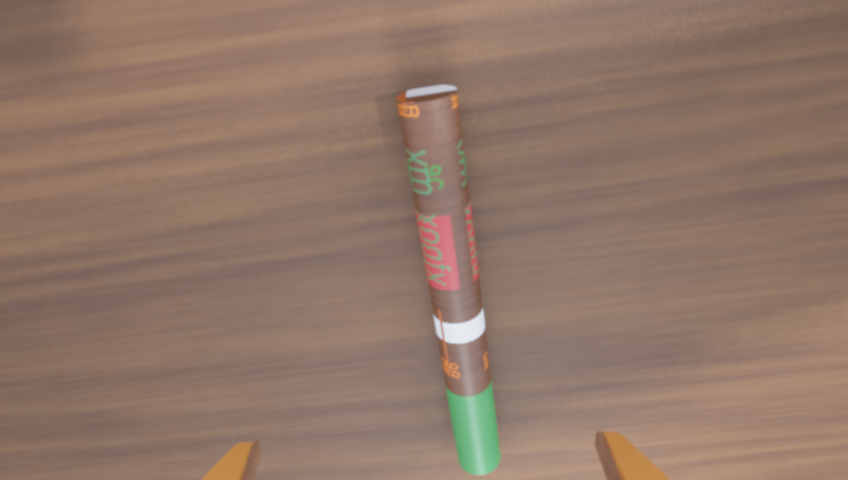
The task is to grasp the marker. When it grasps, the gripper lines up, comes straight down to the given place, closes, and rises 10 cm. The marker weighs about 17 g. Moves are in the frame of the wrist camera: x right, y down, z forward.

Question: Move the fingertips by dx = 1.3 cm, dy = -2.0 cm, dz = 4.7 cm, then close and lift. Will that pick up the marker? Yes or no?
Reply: No
